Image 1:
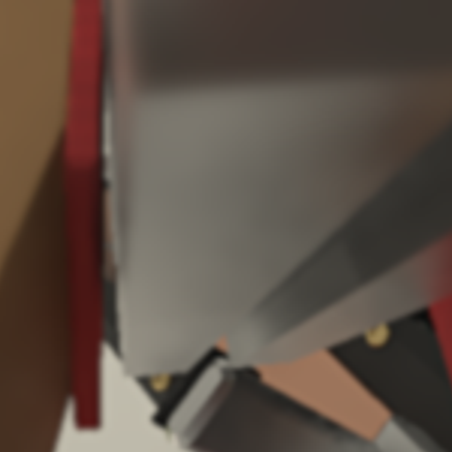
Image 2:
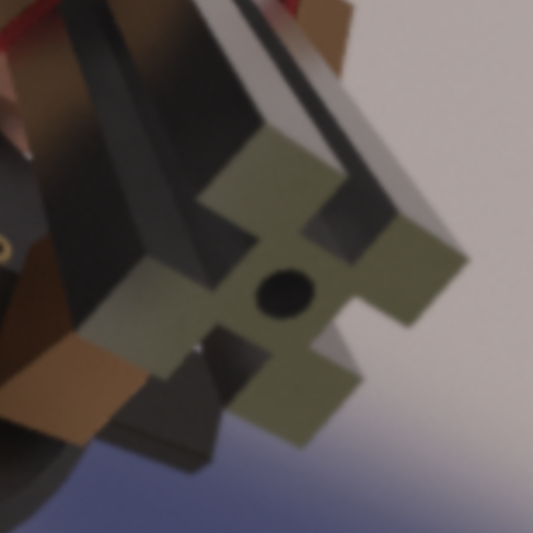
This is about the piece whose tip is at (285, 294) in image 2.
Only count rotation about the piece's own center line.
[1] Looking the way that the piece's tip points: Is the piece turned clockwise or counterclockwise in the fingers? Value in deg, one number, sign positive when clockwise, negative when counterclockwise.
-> -5
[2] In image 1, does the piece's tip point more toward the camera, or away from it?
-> Away
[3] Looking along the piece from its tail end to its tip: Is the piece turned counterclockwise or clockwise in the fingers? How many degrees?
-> 5° counterclockwise
